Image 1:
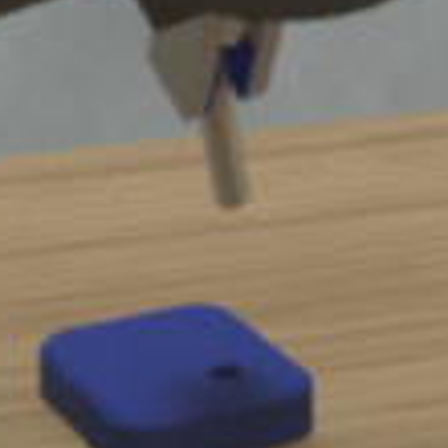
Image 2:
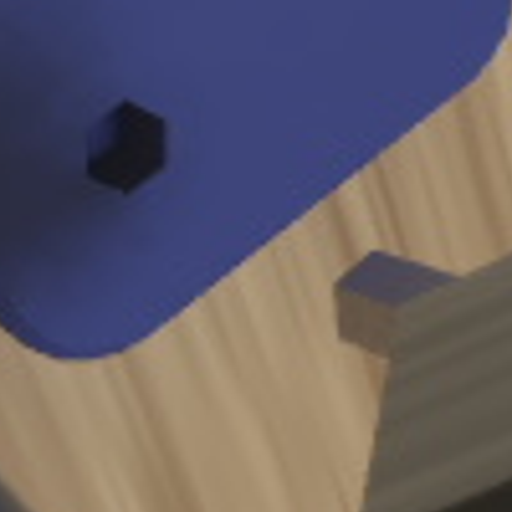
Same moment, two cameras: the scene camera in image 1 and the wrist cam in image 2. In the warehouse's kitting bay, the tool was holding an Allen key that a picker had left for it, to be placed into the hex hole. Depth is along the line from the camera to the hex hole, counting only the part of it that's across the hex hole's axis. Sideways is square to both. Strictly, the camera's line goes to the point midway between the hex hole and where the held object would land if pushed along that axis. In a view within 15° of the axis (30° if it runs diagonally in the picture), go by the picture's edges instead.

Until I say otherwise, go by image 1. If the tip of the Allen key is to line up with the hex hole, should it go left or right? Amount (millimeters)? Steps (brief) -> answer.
Tip at (234, 203), hex hole at (224, 372)
Gap along the axis ≈ 31.3 mm
Pushed straight in, it lands at (235, 369)
Its miss has a component of 11.0 px right
Scale that way ≈ 5.55 px/mm
Offset = 11.0 / 5.55 = 2.0 mm
=> Left, 2.0 mm
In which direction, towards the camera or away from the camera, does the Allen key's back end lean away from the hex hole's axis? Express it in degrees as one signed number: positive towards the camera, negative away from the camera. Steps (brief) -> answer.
If it were straight, the Allen key would be seen about 71° from end-on
It's seen about 67° from end-on
Its back end leans 71 - 67 = 4° towards the camera, so its tip points away from the camera
=> 4
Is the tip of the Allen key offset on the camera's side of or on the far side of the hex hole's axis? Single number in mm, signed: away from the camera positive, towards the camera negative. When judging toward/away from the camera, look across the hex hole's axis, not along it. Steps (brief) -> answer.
Image 1: tip at (234, 203), hex hole at (224, 372)
Image 2: tip at (375, 301), hex hole at (126, 147)
Let g be the gap along the axis, d the offset away from image 1's camera, and s the offset to the right in image 1
s ≈ 2.0 mm
In image 1 it looks 29.3 mm out along the axis: 0.92 g + 0.38 d = 29.3
In image 2 it looks 0.9 mm across the axis (down is positive): -0.64 d + 0.76 s = 0.9
Solving: g = 31.4 mm, d = 1.0 mm
=> 1.0
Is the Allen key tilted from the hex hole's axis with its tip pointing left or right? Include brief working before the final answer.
Tip at (234, 203)
10 mm back along its center line: (223, 152)
If it were straight, that would be at (233, 150)
The difference has a component of 9.5 px left
At about 5.61 px/mm, that's 9.5 / 5.61 = 1.7 mm
Its back end leans asin(1.7 / 10) = 10° that way, so its tip points right
=> Right
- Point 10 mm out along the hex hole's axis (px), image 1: (224, 319)
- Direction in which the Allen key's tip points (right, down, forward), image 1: [0.15, 0.96, 0.23]
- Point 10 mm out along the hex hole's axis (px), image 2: (191, 183)
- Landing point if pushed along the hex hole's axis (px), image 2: (142, 170)
